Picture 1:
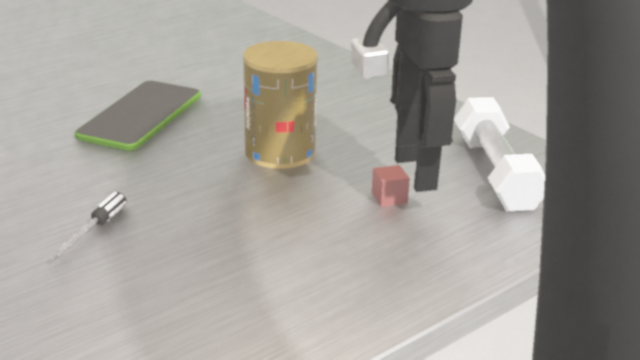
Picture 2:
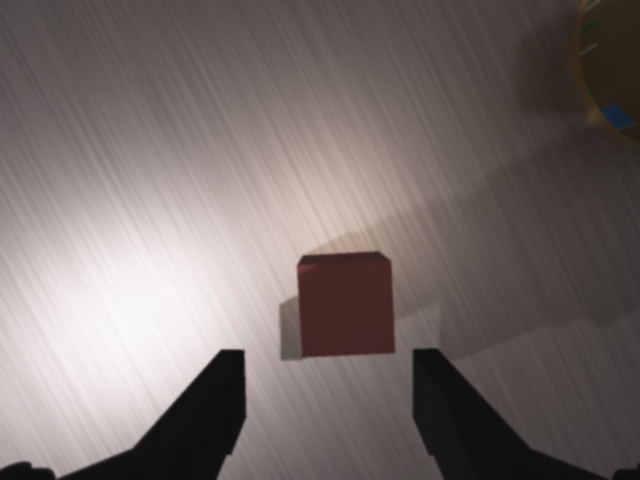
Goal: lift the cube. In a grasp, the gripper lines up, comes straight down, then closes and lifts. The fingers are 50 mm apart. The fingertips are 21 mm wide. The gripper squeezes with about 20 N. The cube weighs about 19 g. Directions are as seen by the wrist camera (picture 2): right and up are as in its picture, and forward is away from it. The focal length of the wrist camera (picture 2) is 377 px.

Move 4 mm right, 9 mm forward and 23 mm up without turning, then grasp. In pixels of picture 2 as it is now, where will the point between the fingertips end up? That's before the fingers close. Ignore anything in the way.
(339, 302)

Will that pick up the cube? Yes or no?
Yes

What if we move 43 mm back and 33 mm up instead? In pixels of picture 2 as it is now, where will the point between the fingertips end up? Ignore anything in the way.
(334, 291)

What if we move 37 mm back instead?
(333, 453)

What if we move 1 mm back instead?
(328, 384)

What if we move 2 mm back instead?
(328, 386)

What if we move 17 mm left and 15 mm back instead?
(263, 405)

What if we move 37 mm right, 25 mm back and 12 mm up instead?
(487, 370)
